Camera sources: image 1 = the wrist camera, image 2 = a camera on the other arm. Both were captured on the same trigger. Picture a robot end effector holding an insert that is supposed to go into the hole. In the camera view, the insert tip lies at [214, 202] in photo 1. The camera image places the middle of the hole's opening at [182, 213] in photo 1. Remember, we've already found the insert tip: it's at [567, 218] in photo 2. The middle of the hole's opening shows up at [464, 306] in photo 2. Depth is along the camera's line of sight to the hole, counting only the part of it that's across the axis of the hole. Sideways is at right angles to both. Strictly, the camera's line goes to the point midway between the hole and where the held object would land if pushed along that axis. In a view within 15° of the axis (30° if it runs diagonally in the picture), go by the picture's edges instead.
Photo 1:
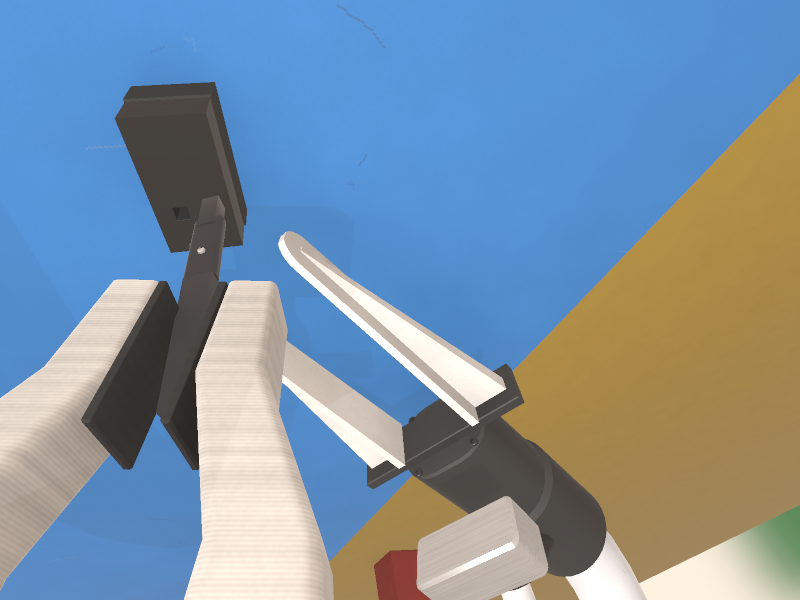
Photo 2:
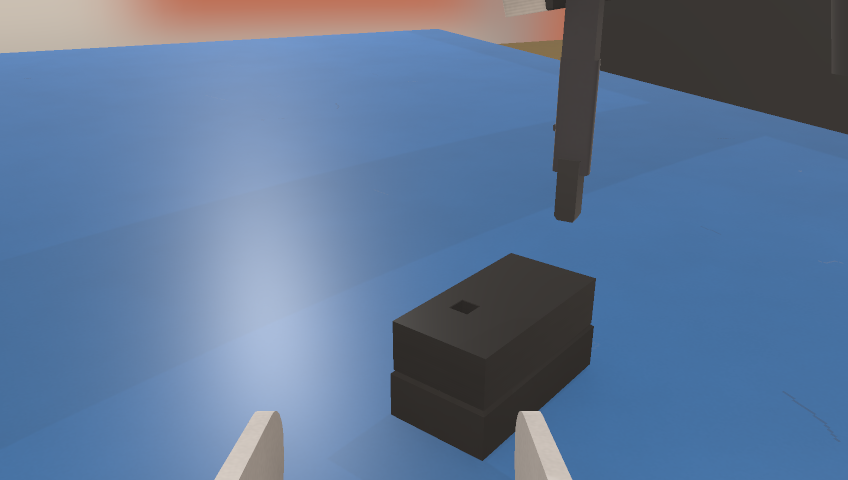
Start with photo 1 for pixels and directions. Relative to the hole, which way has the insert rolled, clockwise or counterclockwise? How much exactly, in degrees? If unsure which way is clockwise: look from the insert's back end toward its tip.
Counterclockwise, 10 degrees
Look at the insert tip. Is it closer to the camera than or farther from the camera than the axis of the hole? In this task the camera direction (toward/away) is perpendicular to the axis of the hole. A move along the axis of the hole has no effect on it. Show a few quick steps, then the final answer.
Photo 1: tip at [214, 202], hole at [182, 213]
Photo 2: tip at [567, 218], hole at [464, 306]
Let g be the gap along the axis, d the offset away from photo 1's camera, and s the offset to the right in photo 1
s ≈ 7.7 mm
In photo 1 it looks -5.4 mm out along the axis: 0.56 g + 0.83 d - 0.03 s = -5.4
In photo 2 it looks 18.9 mm out along the axis: 0.88 g - 0.23 d - 0.41 s = 18.9
Solving: g = 19.9 mm, d = -19.7 mm
Answer: Closer
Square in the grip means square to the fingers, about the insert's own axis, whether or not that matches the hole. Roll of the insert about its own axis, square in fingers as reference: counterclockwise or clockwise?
Counterclockwise
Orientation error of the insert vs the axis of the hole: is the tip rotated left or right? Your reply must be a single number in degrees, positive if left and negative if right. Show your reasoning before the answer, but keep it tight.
Tip at [214, 202]
50 mm back along its center line: [191, 337]
If it were straight, that would be at [191, 337]
The difference has a component of 0.0 px right
At about 5.63 px/mm, that's 0.0 / 5.63 = 0.0 mm
Its back end leans asin(0.0 / 50) = 0° that way
Answer: 0
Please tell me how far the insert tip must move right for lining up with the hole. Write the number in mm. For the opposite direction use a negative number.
-7.7
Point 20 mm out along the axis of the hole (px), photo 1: [172, 251]
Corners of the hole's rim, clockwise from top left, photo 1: [172, 208], [187, 206], [191, 219], [176, 220]
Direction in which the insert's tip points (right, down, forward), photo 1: [-0.20, -0.68, 0.71]
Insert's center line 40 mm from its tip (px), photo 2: [583, 19]
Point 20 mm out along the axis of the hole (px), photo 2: [466, 220]
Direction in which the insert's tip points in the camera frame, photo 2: [0.00, 0.92, 0.39]
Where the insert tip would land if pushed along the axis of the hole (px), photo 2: [560, 303]
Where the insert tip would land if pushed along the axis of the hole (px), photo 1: [220, 167]
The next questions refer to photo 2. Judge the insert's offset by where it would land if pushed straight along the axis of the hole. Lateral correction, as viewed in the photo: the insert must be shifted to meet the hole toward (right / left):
Left
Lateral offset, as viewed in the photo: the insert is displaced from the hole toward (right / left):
Right
